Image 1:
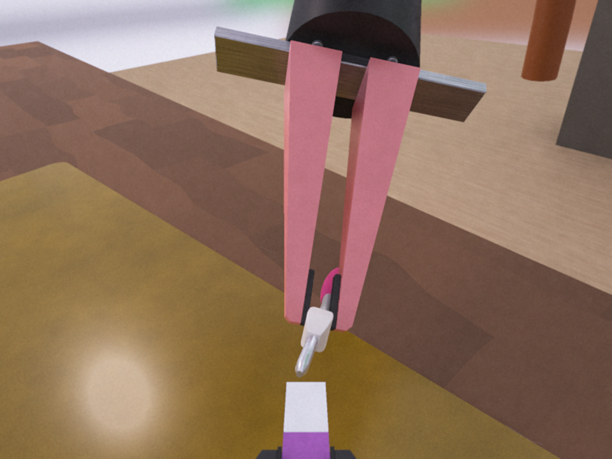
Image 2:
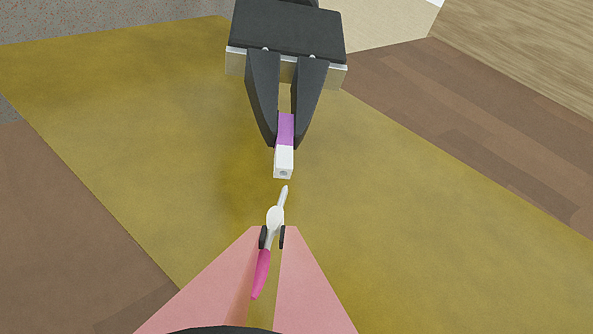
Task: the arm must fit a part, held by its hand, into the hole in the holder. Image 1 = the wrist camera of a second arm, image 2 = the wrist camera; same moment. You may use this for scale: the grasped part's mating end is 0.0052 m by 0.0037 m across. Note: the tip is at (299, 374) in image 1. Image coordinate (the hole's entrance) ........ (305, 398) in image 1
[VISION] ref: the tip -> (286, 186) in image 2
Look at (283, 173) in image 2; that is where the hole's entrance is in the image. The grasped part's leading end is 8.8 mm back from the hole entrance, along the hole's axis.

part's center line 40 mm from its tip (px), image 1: (327, 302)
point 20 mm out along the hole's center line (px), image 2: (282, 204)
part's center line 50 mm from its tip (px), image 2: (259, 269)
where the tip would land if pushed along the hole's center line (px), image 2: (286, 173)
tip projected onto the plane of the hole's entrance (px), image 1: (298, 396)
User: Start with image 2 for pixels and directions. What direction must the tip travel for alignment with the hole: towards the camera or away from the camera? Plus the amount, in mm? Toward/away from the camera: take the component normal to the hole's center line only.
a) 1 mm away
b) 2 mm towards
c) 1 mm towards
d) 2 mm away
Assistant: a
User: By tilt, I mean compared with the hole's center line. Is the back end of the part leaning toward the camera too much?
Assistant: Yes
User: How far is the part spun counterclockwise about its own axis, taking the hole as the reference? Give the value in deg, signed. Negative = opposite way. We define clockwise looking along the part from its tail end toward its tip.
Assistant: 11
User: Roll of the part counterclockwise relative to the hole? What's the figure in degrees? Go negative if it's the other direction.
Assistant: 11
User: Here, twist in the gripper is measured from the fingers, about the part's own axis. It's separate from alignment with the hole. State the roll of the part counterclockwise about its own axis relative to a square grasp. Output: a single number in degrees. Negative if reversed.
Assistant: 0
